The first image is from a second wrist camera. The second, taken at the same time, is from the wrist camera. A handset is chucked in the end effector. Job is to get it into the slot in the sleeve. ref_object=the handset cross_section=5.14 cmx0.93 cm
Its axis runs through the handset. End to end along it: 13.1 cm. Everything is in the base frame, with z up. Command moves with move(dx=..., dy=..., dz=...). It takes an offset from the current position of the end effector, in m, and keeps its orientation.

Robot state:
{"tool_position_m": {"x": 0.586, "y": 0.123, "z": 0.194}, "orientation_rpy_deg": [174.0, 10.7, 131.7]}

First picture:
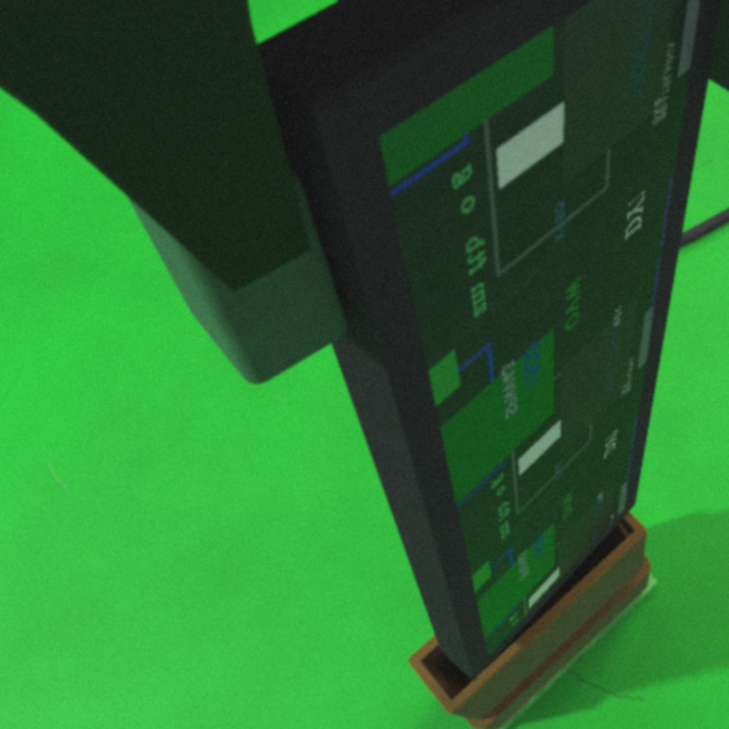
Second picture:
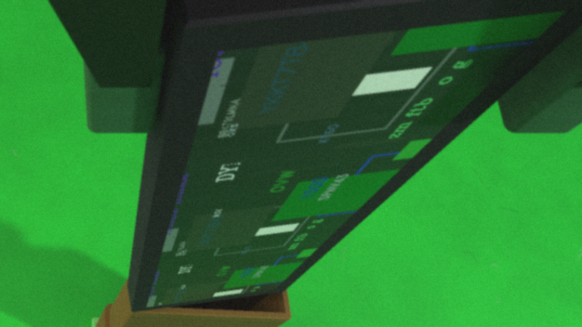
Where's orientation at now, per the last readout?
[174.0, 10.7, 131.7]

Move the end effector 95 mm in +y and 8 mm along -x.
move(dx=-0.008, dy=0.095, dz=0.000)
